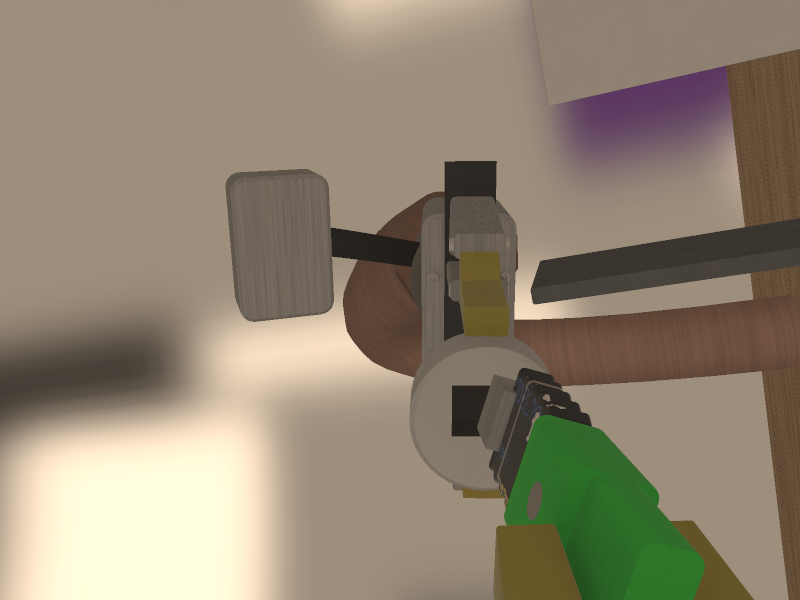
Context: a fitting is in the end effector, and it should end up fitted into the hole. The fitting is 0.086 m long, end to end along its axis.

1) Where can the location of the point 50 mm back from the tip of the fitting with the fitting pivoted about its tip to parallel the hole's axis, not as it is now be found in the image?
[544, 518]
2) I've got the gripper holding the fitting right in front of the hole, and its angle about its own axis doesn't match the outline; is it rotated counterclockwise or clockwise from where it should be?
It's rotated 17° clockwise from where it should be.
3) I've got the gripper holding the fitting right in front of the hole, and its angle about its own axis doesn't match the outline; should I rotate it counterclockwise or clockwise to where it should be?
Rotate it 17° counterclockwise.
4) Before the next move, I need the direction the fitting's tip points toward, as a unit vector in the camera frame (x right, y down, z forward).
[-0.03, -0.16, 0.99]
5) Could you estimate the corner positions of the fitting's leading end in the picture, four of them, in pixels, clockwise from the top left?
[494, 375], [545, 389], [529, 439], [478, 425]
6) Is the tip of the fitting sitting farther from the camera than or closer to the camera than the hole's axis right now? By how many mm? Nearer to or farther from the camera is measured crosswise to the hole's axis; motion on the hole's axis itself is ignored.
Closer, 8.0 mm
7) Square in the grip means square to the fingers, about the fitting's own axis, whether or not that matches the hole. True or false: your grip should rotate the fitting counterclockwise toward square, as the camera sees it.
True
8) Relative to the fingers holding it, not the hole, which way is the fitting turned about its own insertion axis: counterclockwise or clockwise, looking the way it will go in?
Clockwise
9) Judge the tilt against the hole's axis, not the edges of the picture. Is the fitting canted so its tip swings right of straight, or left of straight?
Left
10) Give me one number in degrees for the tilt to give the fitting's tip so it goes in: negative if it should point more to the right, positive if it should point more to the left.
-5°
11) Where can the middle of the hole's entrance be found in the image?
[478, 411]
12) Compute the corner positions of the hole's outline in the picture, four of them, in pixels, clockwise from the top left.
[451, 385], [506, 385], [505, 436], [451, 436]
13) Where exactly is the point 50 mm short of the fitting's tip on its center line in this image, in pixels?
[567, 498]
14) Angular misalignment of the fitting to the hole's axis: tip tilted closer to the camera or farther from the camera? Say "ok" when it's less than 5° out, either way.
ok
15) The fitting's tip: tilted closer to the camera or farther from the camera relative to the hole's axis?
Farther
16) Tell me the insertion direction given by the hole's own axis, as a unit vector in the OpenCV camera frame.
[0.04, -0.23, 0.97]
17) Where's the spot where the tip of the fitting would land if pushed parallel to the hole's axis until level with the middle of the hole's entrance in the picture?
[503, 377]
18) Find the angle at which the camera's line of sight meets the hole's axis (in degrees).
23°
